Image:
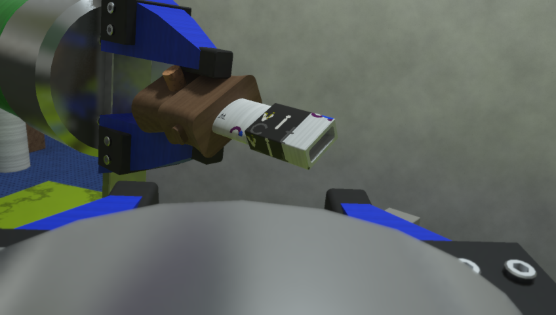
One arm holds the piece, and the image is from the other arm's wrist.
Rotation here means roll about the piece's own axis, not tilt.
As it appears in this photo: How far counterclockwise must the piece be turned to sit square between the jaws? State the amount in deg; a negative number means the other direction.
-31
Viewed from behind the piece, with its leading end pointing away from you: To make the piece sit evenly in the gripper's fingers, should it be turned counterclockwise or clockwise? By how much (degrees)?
31° counterclockwise
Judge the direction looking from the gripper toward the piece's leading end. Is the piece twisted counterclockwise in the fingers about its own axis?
no
